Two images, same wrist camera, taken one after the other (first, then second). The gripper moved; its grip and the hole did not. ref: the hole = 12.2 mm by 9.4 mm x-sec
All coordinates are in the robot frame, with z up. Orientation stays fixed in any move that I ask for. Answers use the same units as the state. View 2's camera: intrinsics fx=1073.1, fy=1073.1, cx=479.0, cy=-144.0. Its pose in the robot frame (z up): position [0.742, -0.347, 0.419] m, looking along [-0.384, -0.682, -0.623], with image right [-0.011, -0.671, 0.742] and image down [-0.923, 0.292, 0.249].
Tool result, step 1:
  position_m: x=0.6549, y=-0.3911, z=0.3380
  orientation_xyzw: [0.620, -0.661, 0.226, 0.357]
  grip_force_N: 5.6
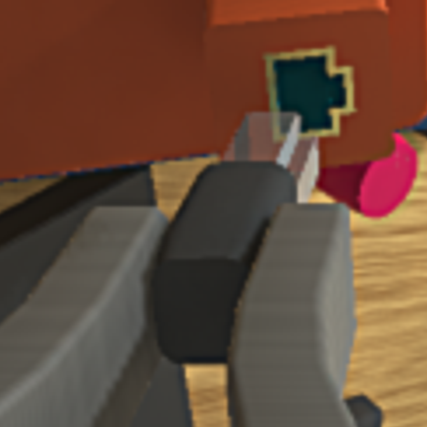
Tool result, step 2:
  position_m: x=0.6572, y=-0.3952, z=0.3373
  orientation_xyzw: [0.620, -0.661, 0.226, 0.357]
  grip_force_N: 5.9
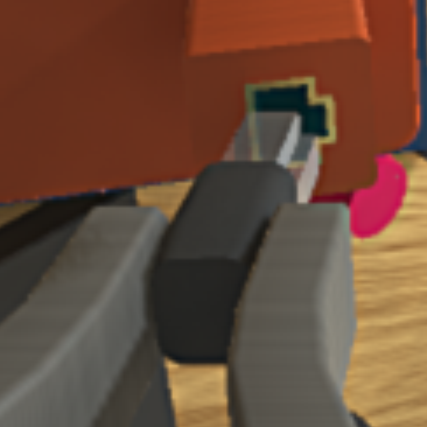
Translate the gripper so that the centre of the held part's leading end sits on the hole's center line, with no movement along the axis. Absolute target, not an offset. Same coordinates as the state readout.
x=0.6581, y=-0.3961, z=0.3380
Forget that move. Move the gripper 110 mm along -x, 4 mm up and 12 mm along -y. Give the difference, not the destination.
x=-0.1100, y=-0.0120, z=0.0040
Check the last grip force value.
5.9 N
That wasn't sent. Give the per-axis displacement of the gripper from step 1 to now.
x=0.0023, y=-0.0041, z=-0.0007
